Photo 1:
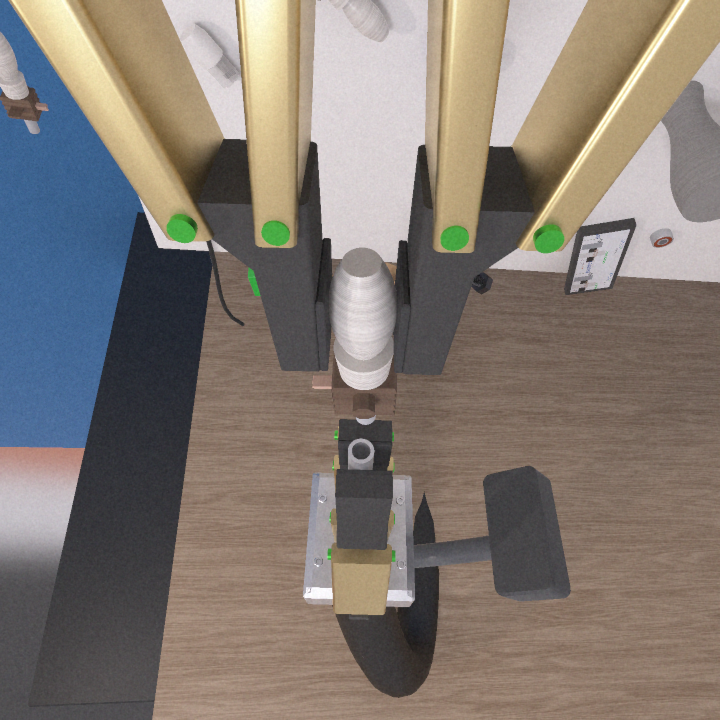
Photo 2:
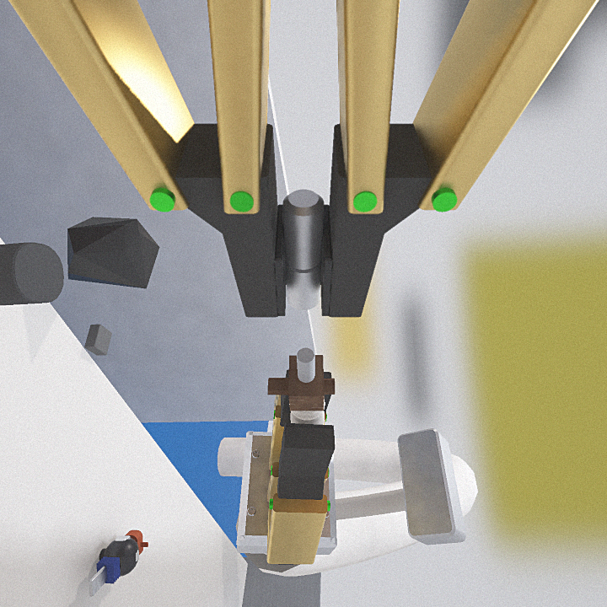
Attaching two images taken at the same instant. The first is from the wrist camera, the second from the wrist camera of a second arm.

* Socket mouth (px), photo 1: [361, 450]
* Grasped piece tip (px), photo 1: [365, 415]
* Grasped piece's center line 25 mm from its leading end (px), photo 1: [364, 375]
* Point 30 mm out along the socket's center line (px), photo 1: [362, 413]
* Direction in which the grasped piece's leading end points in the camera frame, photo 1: [0.02, 0.53, 0.85]
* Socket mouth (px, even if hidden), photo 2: [303, 297]
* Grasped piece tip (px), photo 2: [305, 355]
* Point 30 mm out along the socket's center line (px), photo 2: [303, 353]
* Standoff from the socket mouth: 29.6 mm
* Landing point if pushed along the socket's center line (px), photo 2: [306, 300]
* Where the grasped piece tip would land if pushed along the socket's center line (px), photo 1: [363, 452]
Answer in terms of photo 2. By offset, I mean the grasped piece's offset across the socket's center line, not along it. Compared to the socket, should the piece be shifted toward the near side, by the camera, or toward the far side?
Toward the far side, 1.0 mm.
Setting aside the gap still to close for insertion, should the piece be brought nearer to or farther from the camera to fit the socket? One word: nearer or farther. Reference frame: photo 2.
farther
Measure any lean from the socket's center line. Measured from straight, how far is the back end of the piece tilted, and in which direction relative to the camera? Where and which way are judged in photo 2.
2°, away from the camera
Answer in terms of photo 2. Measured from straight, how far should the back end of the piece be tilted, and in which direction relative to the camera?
2°, toward the camera
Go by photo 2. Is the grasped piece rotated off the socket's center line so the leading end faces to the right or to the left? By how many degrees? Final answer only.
1° left
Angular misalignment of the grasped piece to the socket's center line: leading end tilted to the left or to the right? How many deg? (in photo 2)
1° left
